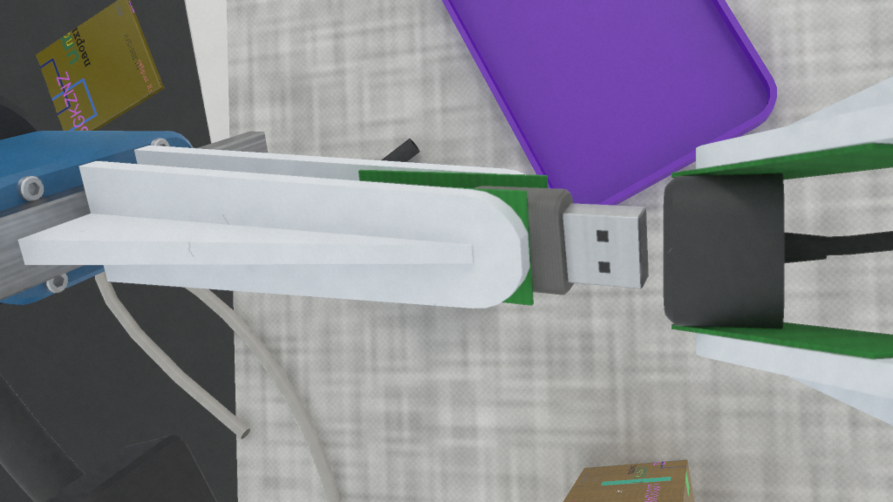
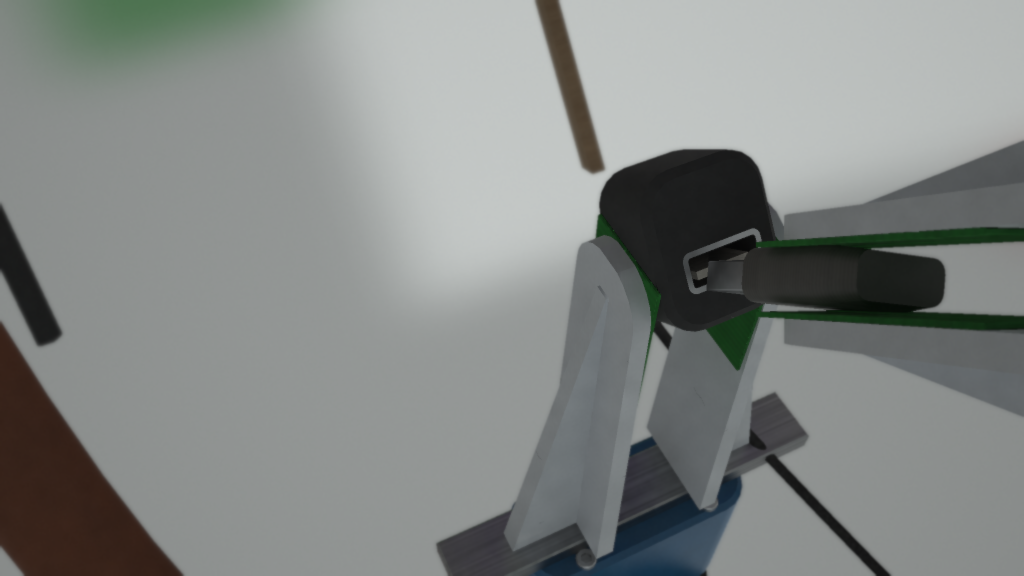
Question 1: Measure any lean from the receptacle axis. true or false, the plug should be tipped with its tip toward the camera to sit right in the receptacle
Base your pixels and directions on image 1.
false
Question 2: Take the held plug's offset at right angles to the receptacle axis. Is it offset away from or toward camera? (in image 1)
Toward
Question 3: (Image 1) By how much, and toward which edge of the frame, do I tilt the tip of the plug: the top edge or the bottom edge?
4° toward the top edge
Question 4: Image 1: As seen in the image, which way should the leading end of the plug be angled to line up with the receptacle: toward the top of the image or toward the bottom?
top
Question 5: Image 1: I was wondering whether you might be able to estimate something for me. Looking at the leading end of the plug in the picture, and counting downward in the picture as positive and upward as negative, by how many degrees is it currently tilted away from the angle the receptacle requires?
+4°
